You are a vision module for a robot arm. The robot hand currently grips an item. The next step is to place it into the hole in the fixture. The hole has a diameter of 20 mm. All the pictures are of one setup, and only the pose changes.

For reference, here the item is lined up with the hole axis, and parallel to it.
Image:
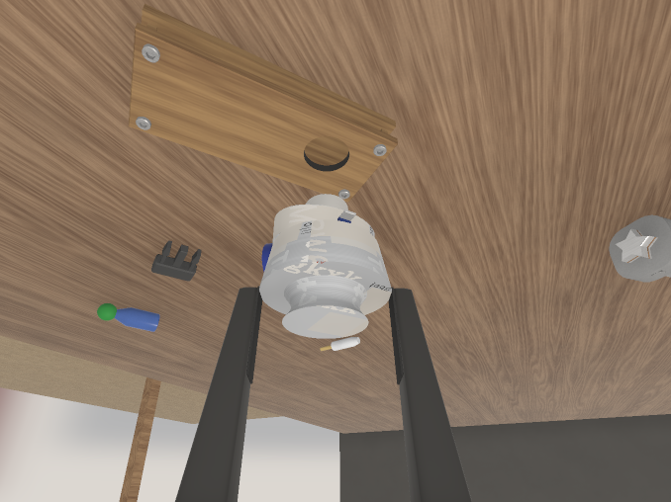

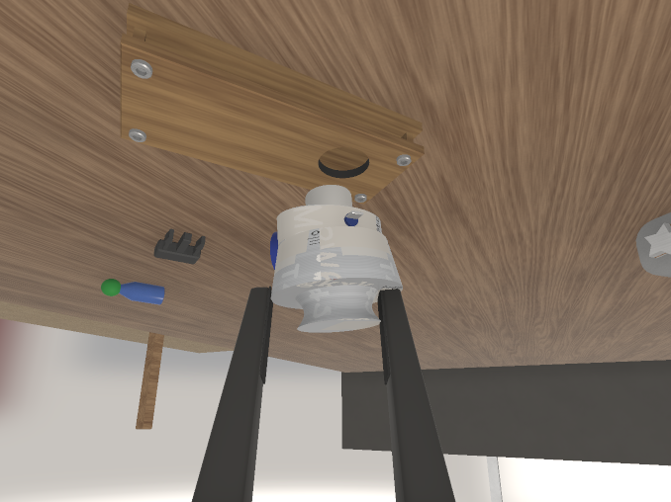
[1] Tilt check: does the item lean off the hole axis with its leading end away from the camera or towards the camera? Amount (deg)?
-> towards, 3°
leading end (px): (328, 195)

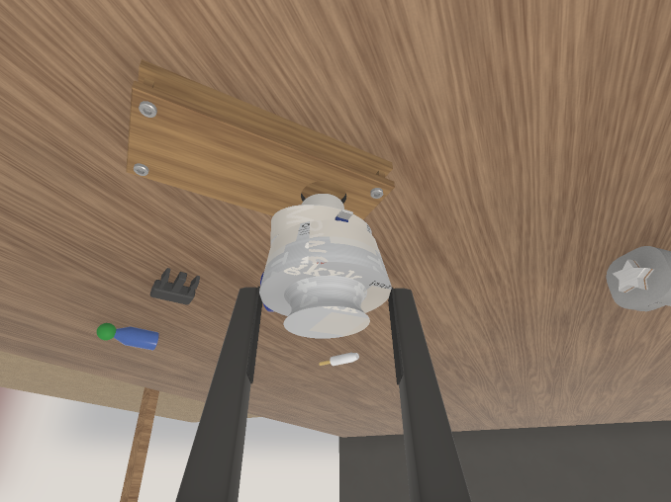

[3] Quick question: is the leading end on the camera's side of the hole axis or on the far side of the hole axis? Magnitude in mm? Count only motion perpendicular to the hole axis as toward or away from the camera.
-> camera's side, 9.4 mm

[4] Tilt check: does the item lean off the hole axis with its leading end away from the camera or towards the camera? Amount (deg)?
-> 0°
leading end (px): (322, 207)

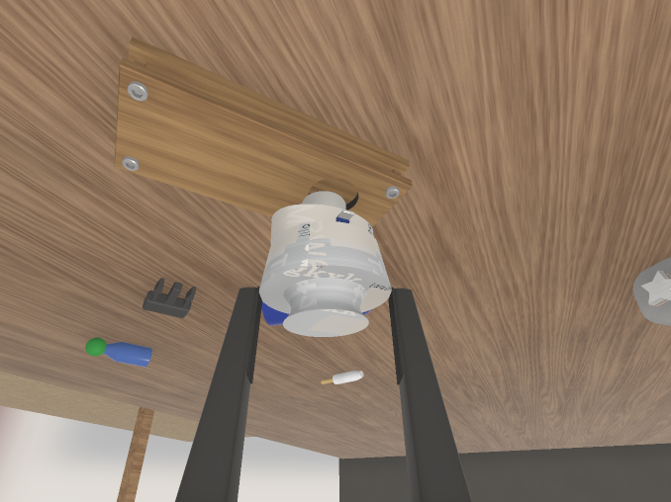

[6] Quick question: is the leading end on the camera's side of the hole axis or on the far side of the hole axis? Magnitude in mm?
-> far side, 1.5 mm

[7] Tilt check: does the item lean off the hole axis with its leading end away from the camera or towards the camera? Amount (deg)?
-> towards, 6°
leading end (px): (323, 204)

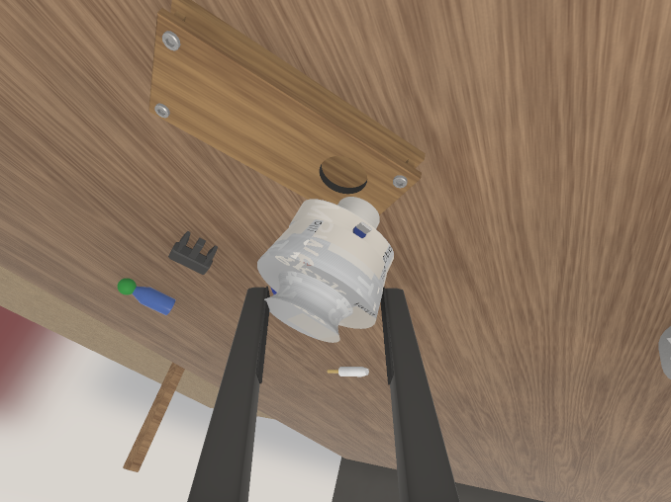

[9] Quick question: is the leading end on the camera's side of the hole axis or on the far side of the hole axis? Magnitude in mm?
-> far side, 1.5 mm

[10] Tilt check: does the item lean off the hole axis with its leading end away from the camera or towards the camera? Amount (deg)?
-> towards, 7°
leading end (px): (359, 211)

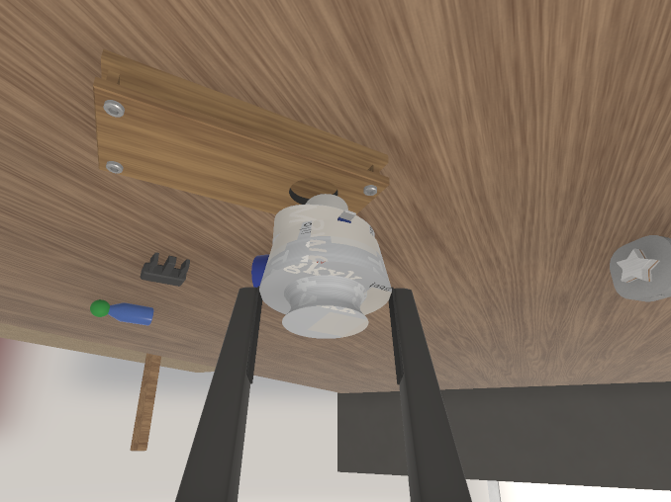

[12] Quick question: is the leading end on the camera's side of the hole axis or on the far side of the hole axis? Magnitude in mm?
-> camera's side, 0.5 mm

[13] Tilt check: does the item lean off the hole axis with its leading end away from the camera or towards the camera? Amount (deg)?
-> away, 7°
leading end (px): (326, 207)

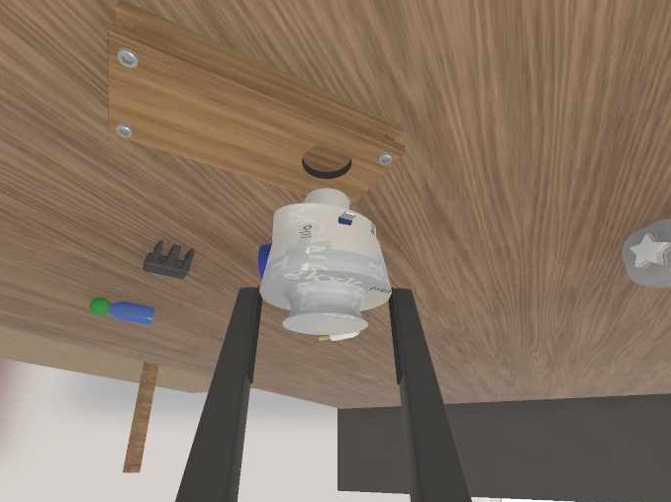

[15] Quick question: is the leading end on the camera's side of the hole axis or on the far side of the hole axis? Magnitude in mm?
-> far side, 2.9 mm

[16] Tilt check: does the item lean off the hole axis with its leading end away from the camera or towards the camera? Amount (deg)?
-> towards, 3°
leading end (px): (326, 200)
